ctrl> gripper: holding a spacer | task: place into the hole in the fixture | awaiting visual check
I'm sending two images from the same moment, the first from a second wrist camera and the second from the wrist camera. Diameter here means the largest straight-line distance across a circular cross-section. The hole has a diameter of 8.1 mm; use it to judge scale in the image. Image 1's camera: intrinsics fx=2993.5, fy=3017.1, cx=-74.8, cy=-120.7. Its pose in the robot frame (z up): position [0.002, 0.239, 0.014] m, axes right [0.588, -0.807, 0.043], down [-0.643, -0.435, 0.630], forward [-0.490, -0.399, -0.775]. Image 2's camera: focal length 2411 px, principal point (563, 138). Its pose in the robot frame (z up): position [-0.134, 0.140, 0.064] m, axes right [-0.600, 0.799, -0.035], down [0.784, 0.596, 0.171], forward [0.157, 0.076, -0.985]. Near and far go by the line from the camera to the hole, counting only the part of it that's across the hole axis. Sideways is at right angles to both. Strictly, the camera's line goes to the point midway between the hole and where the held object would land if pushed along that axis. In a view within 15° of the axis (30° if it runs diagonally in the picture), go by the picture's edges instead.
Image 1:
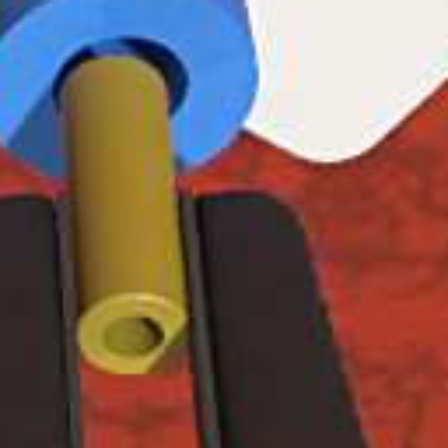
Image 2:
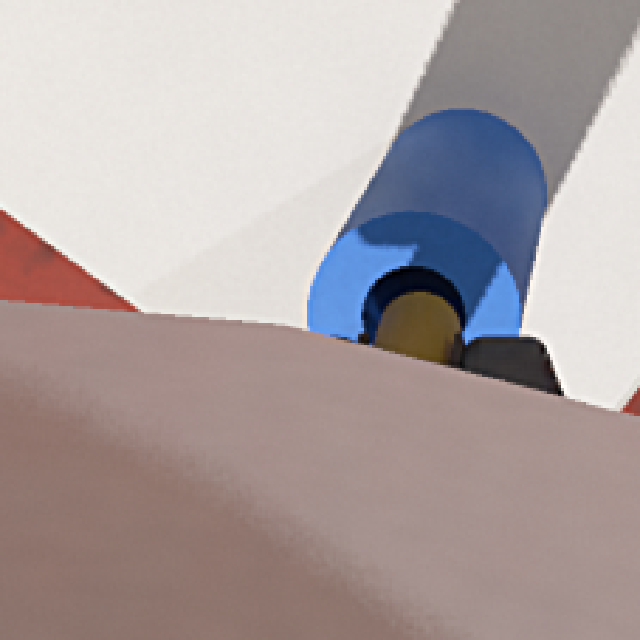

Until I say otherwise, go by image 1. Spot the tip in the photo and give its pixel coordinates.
(113, 95)
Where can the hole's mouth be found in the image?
(120, 87)
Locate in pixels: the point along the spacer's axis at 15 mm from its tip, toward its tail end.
(128, 282)
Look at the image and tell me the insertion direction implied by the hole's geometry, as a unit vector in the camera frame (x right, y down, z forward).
[-0.04, -0.63, 0.78]
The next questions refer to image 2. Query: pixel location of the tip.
(419, 331)
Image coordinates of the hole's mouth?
(413, 317)
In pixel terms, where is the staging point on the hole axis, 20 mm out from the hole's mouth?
(386, 387)
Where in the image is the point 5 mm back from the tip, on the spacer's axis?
(415, 349)
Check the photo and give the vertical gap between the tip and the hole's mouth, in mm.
2 mm
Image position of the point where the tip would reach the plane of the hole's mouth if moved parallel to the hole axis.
(421, 327)
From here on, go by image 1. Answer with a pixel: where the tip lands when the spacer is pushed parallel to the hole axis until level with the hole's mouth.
(110, 78)
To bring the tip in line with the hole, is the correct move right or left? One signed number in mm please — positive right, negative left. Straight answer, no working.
0
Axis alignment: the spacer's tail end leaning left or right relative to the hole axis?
left
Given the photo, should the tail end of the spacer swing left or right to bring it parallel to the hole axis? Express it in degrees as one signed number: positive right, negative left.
2
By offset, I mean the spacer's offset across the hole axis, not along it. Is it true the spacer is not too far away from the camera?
Yes
